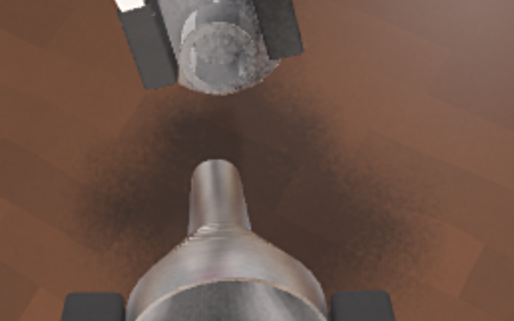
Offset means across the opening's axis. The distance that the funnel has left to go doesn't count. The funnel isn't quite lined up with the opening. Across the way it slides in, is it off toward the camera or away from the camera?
away
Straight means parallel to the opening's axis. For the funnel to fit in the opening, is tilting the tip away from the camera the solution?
Yes
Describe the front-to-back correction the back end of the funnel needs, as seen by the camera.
Leaning toward the camera
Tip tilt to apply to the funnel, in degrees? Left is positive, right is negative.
-3°
